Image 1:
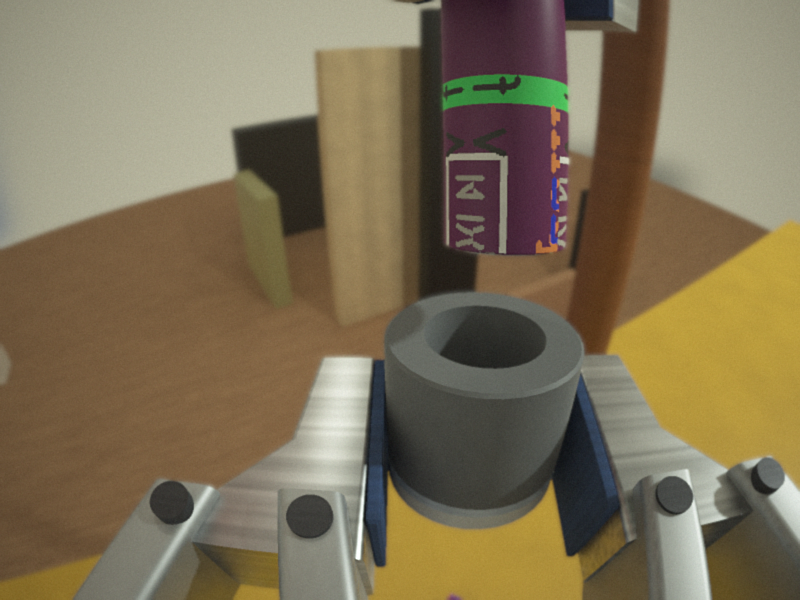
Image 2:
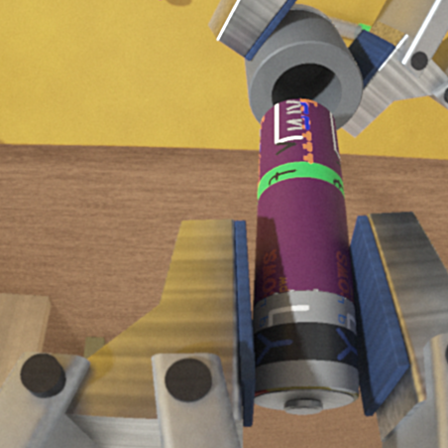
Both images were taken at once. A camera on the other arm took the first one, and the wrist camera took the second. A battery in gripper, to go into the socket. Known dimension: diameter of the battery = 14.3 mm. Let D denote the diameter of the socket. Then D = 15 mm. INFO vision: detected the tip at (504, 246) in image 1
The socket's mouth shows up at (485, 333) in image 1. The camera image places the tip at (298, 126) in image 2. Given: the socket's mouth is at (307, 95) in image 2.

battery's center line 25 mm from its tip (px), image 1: (503, 34)
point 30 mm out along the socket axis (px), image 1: (501, 70)
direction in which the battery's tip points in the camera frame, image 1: [0.02, 0.96, 0.29]
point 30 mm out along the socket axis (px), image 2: (336, 195)
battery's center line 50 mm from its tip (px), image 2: (303, 401)
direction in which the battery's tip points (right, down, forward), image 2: [0.07, -0.77, 0.63]
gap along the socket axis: 10.1 mm
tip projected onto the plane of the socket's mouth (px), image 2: (291, 98)
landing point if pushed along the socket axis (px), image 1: (497, 322)

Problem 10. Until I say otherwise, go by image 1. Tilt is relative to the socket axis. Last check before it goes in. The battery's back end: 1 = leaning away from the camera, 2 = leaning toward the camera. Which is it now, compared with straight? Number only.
1

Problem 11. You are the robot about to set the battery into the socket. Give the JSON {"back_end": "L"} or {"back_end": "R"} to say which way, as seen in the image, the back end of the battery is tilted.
{"back_end": "L"}

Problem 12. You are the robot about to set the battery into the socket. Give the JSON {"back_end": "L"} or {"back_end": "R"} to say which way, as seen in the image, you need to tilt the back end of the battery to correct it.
{"back_end": "R"}

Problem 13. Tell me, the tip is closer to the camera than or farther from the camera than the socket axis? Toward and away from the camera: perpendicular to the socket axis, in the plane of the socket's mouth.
farther

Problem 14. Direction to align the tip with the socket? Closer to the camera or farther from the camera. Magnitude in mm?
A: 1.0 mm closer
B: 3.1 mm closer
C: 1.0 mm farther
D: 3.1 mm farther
B
